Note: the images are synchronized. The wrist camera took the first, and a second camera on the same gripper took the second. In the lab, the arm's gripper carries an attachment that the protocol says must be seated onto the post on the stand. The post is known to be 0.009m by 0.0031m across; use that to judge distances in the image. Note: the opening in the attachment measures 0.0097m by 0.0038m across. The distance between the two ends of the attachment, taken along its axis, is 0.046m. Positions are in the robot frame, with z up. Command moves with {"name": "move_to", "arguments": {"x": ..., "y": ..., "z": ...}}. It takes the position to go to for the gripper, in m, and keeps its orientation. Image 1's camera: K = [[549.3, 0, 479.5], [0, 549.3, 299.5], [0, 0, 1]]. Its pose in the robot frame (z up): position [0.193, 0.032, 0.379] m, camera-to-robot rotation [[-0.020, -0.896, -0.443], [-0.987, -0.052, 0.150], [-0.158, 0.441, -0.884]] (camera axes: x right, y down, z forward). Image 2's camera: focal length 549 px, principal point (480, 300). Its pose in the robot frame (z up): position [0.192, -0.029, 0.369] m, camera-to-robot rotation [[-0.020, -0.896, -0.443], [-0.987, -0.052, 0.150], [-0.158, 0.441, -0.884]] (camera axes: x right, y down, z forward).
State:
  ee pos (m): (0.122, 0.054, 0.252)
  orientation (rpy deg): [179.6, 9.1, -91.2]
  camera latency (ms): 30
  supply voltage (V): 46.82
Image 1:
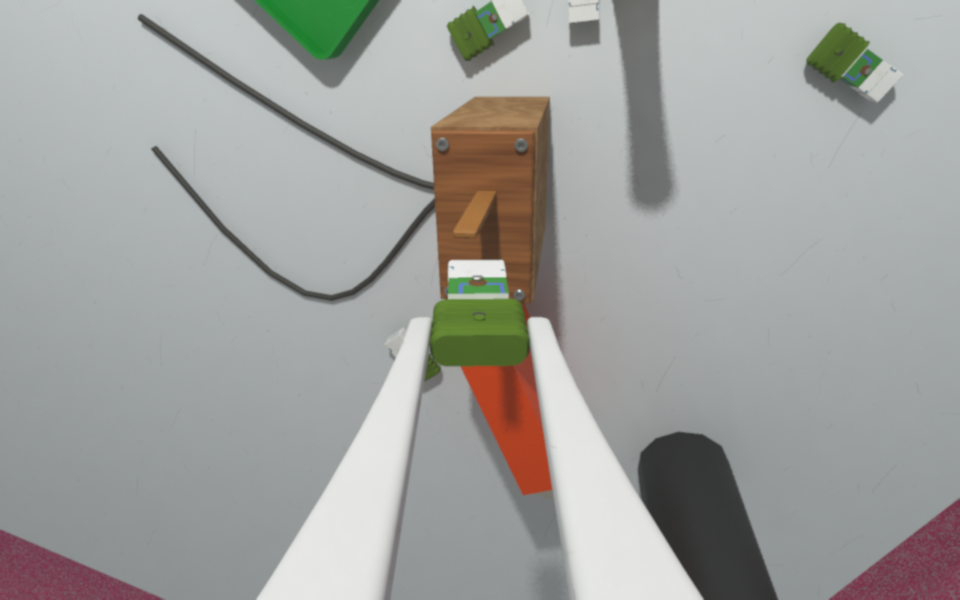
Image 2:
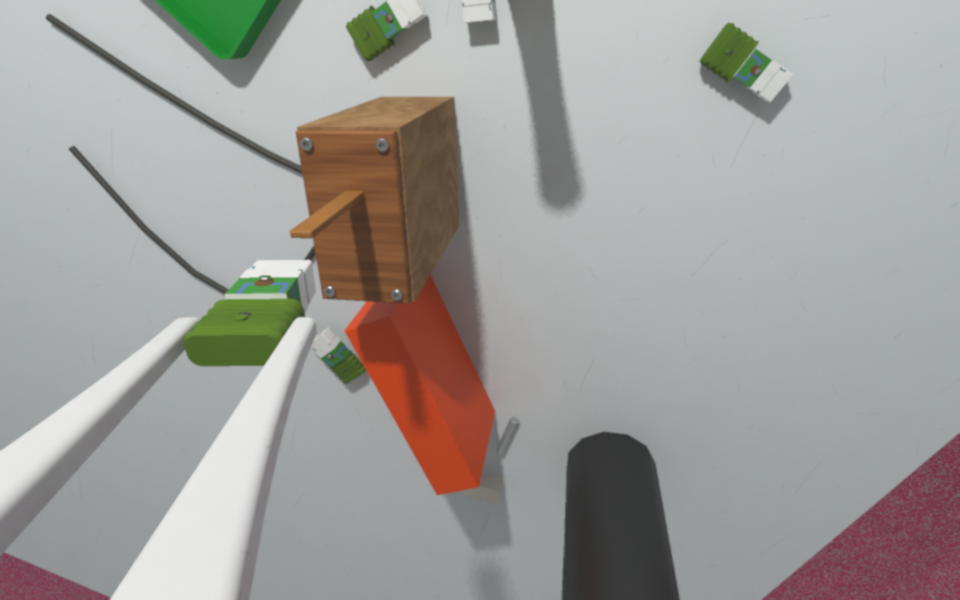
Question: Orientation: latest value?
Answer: [179.6, 9.1, -91.2]
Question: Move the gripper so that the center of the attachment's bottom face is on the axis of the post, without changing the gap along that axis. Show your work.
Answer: Now at (0.122, 0.054, 0.252)
Move by (0.003, 0.010, 0.000)
x: 0.122 + 0.003 = 0.125
y: 0.054 + 0.010 = 0.064
z: 0.252 + 0.000 = 0.252
Answer: {"name": "move_to", "arguments": {"x": 0.125, "y": 0.064, "z": 0.252}}
